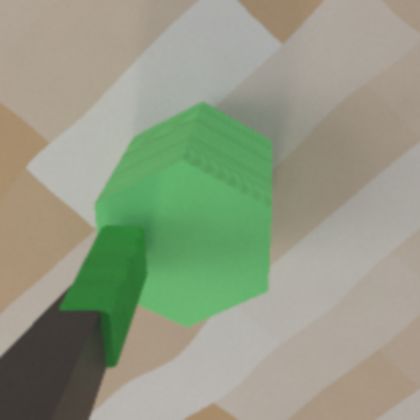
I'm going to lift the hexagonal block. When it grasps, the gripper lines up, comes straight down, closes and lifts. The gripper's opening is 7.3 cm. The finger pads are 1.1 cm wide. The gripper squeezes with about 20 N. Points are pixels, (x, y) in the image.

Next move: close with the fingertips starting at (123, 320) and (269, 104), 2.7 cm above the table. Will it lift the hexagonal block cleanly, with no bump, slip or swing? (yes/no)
yes
